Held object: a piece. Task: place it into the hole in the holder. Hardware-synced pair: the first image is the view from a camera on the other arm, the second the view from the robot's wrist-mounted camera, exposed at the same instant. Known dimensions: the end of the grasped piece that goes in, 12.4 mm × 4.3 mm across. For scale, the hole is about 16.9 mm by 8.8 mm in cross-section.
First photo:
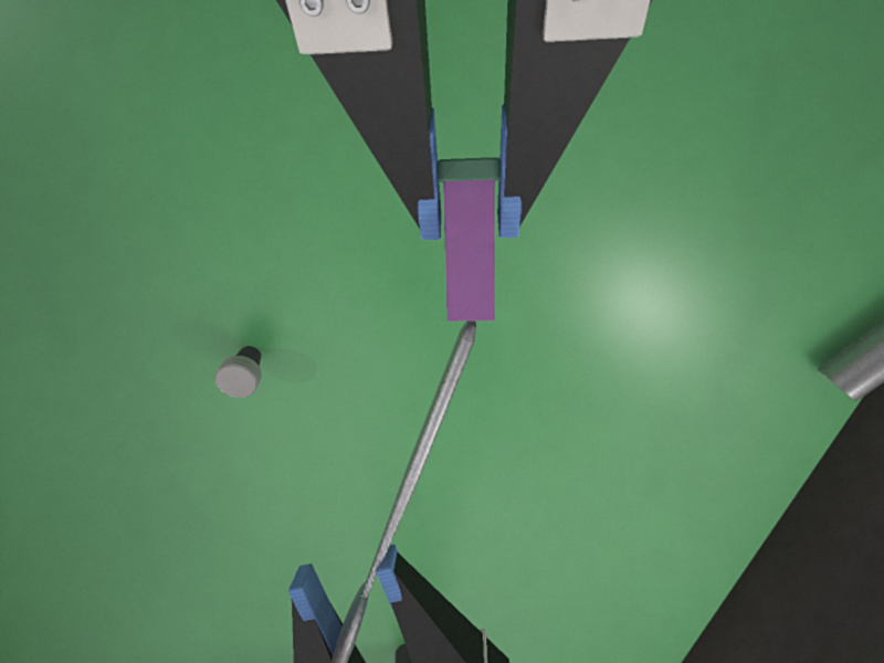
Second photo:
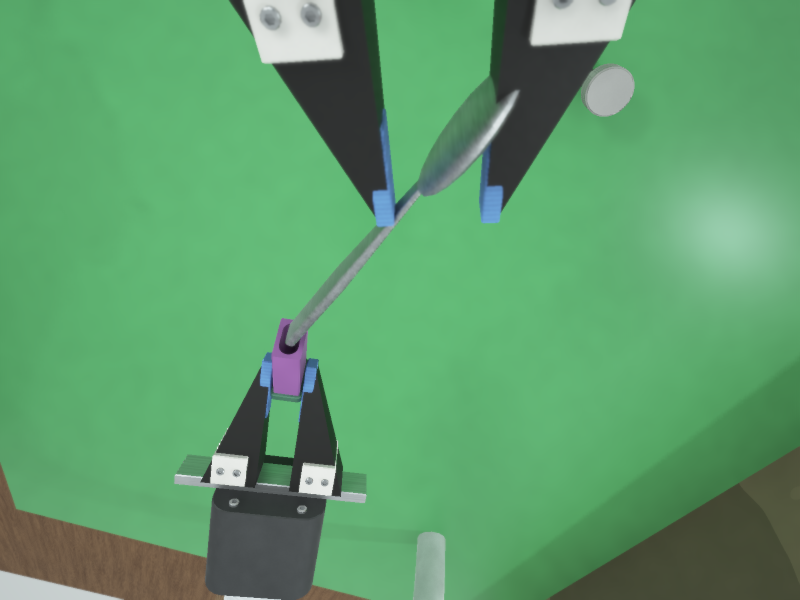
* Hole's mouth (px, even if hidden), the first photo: (470, 311)
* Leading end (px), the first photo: (472, 322)
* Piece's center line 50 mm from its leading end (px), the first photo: (415, 466)
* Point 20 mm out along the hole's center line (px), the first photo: (471, 376)
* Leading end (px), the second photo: (289, 338)
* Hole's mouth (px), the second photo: (290, 338)
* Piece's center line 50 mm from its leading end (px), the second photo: (339, 279)
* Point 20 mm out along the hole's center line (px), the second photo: (290, 312)
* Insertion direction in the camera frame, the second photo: [-0.19, 0.60, 0.77]
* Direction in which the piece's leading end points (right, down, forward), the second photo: [-0.54, 0.49, 0.68]
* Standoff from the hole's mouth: 2.9 mm
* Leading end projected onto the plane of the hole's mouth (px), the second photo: (289, 341)
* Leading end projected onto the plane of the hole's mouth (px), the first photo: (472, 313)

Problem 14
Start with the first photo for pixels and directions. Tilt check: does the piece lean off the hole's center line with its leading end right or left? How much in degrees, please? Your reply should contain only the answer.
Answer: Right, 21.9°
